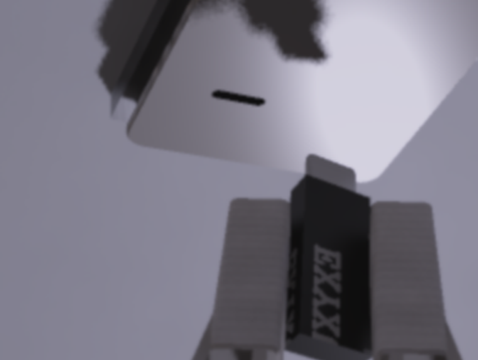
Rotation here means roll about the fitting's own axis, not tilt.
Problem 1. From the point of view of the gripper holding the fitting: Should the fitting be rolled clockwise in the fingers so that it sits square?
no
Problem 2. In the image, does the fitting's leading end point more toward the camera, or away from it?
away
